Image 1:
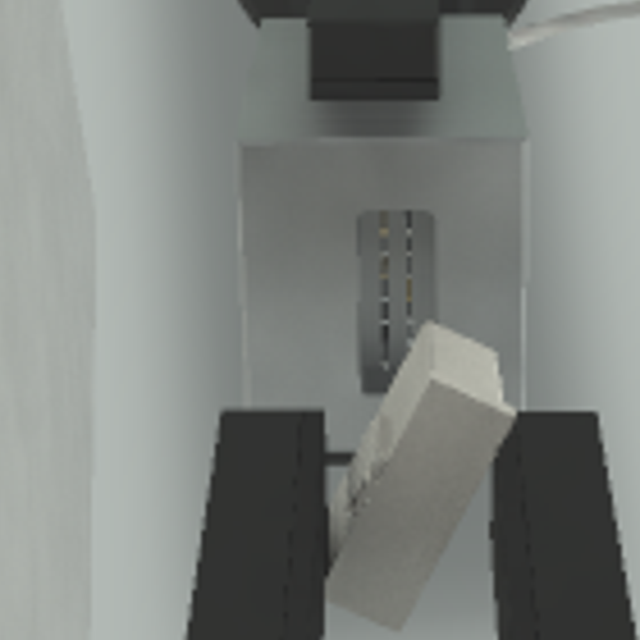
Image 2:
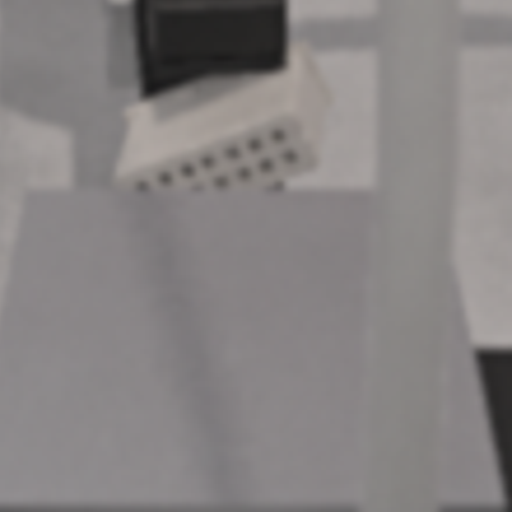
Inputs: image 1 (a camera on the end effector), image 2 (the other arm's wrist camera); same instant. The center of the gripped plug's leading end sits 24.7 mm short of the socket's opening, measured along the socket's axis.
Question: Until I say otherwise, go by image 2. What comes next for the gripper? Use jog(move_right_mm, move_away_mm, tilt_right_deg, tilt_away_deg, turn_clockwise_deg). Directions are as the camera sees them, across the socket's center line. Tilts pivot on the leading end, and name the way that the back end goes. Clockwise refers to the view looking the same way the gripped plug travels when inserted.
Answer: jog(1.5, 1.5, -6, 0, -26)

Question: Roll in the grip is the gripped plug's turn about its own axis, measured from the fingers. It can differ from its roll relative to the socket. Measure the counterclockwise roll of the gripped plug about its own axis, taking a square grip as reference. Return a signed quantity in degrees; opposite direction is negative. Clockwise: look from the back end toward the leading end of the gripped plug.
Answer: -26
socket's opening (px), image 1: (397, 305)
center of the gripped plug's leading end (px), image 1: (412, 430)
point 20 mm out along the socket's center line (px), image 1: (397, 394)
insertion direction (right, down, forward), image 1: [0.03, -0.29, 0.96]
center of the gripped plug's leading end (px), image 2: (215, 172)
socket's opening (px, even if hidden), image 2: (227, 312)
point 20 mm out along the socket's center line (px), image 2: (227, 205)
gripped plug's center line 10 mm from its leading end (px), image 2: (224, 128)
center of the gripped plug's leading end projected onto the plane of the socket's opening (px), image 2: (213, 300)
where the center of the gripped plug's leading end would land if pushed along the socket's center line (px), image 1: (409, 316)
